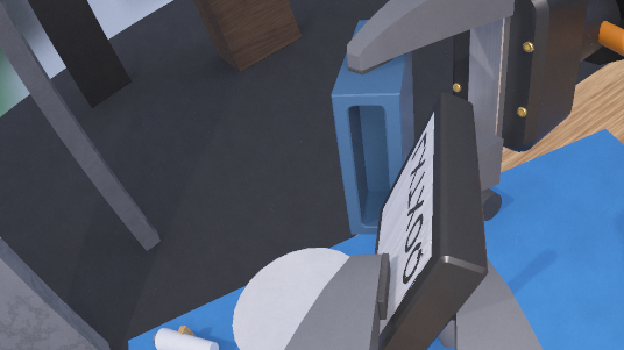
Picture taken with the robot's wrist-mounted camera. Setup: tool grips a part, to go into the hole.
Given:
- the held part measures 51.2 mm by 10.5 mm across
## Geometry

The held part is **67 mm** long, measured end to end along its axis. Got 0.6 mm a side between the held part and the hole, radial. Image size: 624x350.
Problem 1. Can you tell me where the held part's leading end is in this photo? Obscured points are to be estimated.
x=422, y=160

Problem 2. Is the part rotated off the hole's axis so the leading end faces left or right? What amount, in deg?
0°

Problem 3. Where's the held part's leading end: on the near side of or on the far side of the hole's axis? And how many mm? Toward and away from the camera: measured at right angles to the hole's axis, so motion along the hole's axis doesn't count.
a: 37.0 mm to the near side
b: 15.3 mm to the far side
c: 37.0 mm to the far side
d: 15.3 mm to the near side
d

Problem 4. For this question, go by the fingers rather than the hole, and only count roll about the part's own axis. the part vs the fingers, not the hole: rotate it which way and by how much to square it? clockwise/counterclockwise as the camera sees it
counterclockwise, 25°

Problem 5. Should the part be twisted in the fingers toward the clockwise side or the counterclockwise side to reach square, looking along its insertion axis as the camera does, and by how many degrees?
the counterclockwise side, 25 degrees

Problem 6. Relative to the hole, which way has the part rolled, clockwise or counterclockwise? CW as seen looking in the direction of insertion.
Clockwise

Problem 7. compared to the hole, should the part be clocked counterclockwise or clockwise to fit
counterclockwise

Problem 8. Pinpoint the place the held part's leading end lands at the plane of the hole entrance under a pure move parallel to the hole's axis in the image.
x=423, y=140

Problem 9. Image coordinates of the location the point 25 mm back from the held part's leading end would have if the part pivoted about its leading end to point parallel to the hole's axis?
x=420, y=212

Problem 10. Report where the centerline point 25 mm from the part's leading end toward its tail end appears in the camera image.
x=420, y=212

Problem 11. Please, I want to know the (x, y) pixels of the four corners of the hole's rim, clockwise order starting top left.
x=347, y=107, x=383, y=106, x=392, y=227, x=362, y=227

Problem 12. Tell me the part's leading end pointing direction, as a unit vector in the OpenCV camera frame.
[0.02, -0.70, 0.71]

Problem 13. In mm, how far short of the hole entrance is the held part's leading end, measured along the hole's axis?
11.3 mm

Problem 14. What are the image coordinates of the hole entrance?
x=371, y=171
